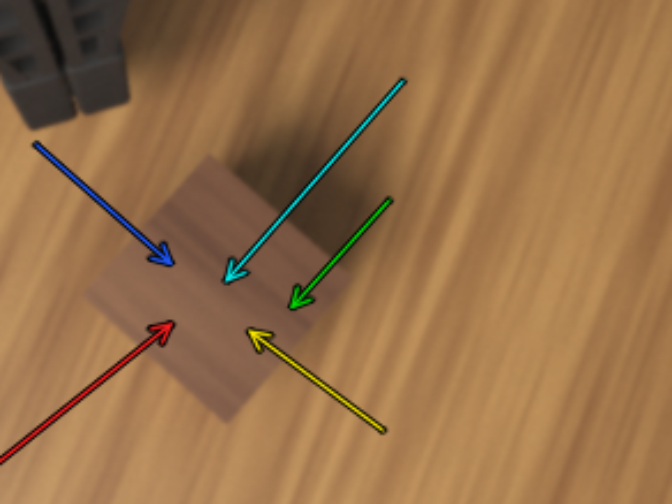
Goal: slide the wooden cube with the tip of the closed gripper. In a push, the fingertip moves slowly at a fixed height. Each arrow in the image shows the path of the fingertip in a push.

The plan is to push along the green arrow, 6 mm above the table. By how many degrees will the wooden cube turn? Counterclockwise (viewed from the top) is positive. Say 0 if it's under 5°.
-34
